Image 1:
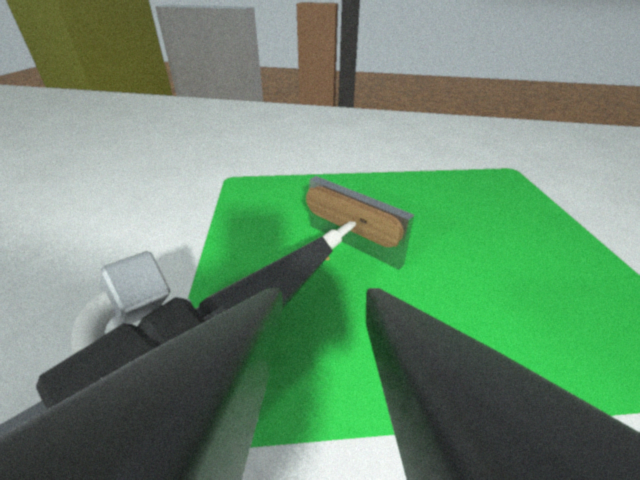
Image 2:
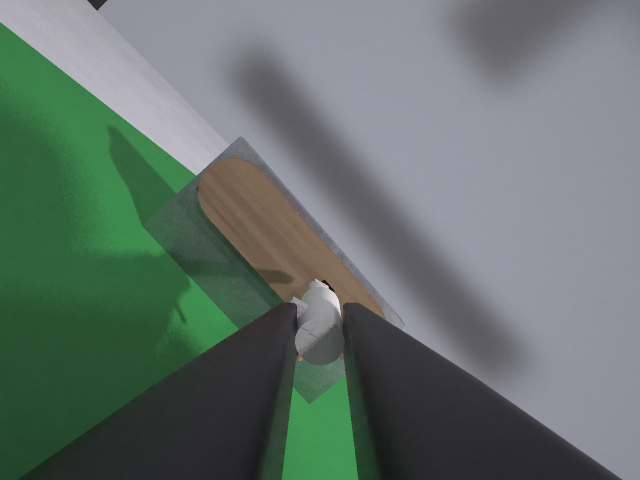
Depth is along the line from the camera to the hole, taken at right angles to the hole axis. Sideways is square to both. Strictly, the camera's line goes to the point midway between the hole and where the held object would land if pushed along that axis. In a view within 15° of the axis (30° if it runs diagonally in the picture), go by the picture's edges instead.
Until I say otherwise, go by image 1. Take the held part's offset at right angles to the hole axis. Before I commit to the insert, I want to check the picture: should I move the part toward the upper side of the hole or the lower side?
Move it toward the lower side in the picture.
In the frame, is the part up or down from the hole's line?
It's up from the line in the frame.
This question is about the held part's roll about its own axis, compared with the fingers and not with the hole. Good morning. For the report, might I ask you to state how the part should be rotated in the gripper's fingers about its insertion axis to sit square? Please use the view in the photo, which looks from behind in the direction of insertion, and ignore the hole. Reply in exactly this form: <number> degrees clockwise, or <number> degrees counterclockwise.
30.5 degrees counterclockwise
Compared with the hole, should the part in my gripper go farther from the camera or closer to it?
It should go closer to the camera.
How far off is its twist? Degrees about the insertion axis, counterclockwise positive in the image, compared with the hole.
+18.7
